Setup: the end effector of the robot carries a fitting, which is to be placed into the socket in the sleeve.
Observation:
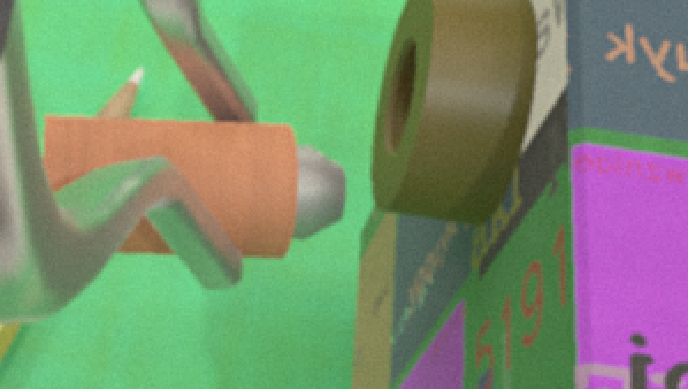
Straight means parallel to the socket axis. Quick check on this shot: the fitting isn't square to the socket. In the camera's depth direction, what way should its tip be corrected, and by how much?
Toward the camera, 4°
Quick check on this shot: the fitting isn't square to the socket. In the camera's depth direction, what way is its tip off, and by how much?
Away from the camera, 4°
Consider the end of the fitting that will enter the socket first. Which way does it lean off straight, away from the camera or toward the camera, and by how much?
Away from the camera, 4°
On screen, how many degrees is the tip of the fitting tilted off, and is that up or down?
6°, up
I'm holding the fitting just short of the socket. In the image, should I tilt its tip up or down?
Down
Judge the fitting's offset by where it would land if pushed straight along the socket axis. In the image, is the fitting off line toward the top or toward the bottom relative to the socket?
Toward the bottom
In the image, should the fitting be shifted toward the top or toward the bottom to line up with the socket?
Toward the top
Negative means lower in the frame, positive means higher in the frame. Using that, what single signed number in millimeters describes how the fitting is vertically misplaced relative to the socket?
-11 mm
